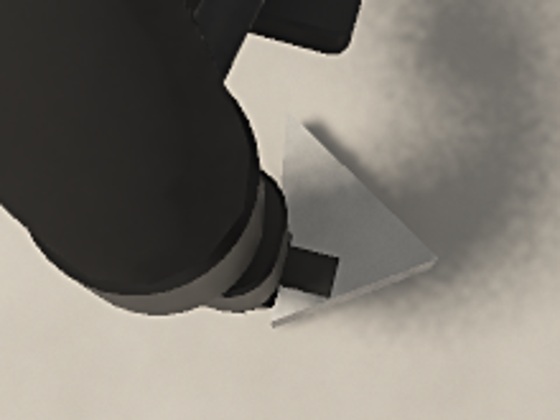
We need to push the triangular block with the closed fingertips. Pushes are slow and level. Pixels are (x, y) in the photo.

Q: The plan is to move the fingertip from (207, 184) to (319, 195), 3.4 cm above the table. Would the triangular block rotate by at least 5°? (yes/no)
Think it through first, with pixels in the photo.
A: In the photo, it goes mostly right.
The center of mass is at (330, 235). Projected to the push's height, it's at (331, 231).
The push's line passes above the center of mass.
Pushing right, above the center of mass, turns it clockwise.
Answer: yes
